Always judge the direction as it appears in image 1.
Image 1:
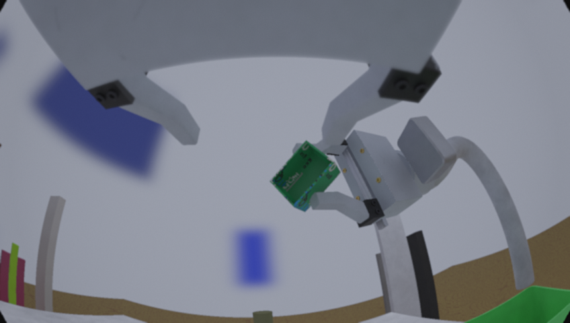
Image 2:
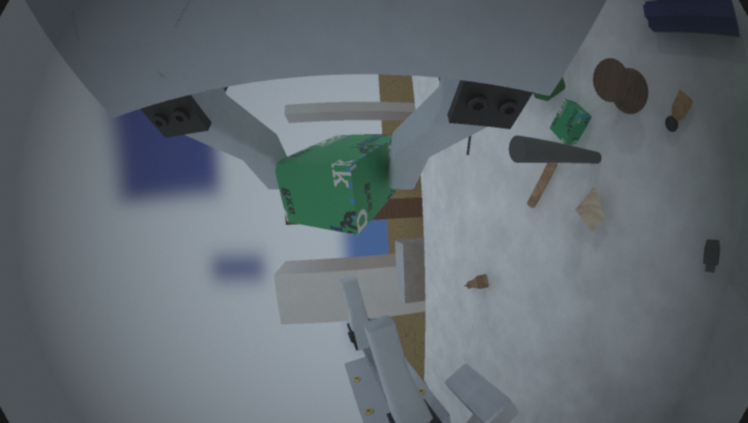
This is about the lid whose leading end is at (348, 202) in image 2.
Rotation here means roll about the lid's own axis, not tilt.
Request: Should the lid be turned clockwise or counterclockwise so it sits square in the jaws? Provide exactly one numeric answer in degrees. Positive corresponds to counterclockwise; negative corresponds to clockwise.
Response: -24
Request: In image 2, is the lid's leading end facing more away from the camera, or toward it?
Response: away
